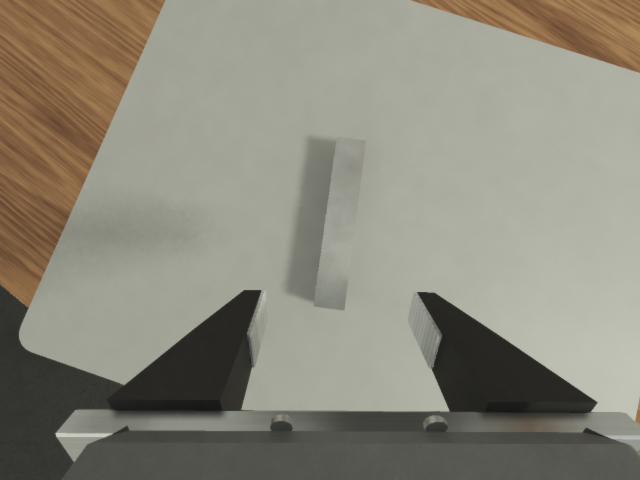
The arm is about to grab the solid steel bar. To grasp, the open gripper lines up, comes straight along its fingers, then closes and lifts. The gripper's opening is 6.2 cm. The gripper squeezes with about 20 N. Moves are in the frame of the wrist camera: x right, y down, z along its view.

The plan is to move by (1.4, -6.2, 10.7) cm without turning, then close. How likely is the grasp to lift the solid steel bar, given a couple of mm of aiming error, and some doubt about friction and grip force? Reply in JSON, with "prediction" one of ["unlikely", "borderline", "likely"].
{"prediction": "borderline"}

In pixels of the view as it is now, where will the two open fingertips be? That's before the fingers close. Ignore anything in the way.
(309, 199) and (381, 201)

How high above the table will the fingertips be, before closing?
1.9 cm

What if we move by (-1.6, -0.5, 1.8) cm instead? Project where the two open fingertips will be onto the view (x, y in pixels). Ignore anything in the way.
(242, 286) and (366, 287)

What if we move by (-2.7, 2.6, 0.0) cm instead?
(204, 365) and (348, 366)
